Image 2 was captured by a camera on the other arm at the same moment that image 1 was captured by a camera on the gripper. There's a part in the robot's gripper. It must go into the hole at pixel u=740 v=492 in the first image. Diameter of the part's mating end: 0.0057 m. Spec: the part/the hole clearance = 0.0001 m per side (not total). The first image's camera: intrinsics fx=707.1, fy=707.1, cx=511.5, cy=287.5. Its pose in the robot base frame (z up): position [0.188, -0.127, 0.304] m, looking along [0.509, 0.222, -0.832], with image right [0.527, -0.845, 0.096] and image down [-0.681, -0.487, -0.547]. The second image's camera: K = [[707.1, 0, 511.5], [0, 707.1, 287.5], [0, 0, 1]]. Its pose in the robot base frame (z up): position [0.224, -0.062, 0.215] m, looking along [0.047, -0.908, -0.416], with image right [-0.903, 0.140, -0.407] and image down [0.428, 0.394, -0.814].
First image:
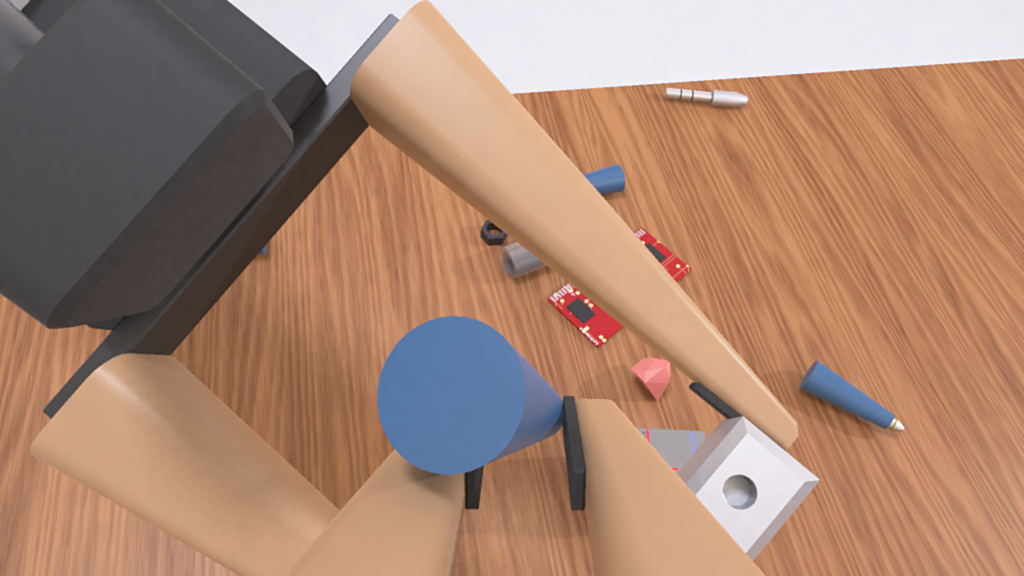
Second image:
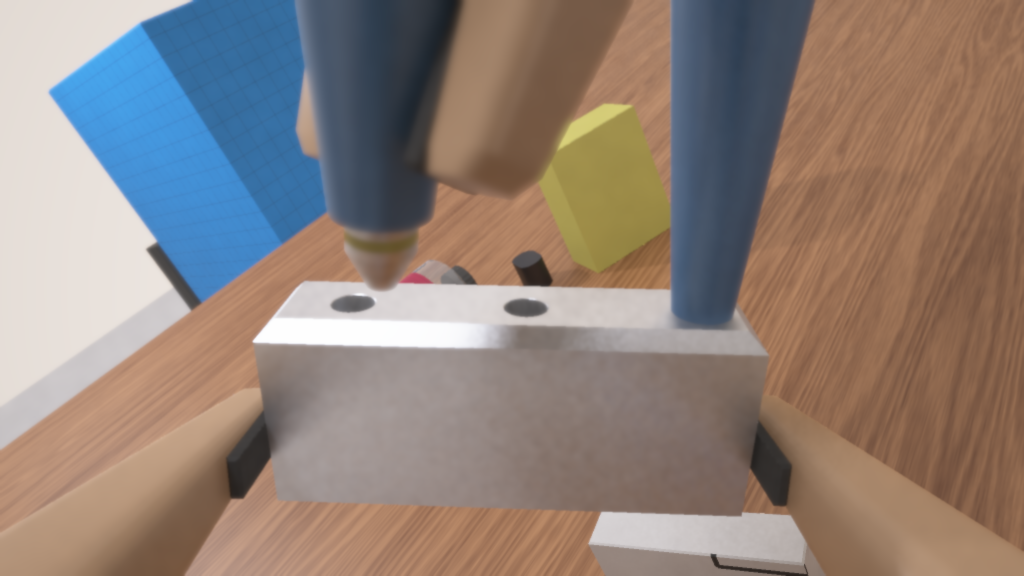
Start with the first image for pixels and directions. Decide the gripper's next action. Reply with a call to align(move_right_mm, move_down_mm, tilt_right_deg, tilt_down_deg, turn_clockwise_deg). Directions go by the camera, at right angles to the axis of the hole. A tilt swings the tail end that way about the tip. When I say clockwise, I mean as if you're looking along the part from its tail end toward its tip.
align(32.7, 13.2, 8, 0, 0)
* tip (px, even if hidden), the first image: [549, 414]
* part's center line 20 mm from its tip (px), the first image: [518, 407]
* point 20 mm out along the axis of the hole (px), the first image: [763, 500]
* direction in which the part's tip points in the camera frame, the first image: [0.26, 0.21, 0.94]
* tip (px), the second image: [381, 283]
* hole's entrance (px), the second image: [353, 303]
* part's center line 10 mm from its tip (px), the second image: [381, 168]
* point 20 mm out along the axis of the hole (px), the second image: [340, 157]
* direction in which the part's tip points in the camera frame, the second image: [-0.09, 0.87, 0.49]
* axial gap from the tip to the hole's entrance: 17.3 mm
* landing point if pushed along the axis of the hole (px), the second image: [394, 455]
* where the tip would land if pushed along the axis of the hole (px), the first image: [556, 417]

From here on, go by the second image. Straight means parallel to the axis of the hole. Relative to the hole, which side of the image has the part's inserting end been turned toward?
Left

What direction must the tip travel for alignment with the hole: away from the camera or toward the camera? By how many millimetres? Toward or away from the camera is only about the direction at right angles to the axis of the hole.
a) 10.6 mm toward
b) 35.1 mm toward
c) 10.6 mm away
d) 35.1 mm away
d
